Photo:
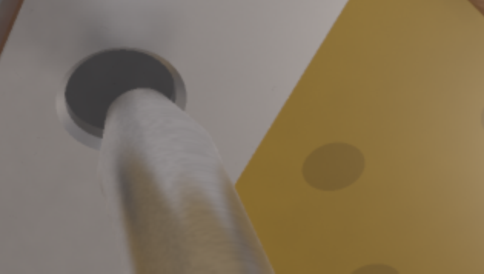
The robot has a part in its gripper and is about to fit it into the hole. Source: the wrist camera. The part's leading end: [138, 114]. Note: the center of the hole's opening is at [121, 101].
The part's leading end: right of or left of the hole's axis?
right
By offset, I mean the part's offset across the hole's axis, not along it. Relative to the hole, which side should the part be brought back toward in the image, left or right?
Left
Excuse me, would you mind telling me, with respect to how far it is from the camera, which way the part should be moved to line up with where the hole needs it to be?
Farther from the camera
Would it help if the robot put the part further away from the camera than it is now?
Yes
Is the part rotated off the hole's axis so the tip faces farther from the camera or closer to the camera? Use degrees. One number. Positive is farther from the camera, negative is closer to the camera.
-4
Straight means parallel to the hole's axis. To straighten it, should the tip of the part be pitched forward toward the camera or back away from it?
The tip should be pitched back away from the camera.
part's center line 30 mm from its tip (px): [179, 225]
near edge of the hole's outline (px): [113, 55]
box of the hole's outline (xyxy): [64, 54, 177, 146]
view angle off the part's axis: 44°
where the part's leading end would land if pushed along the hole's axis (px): [133, 90]
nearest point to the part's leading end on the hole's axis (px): [125, 125]
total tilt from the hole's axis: 8°
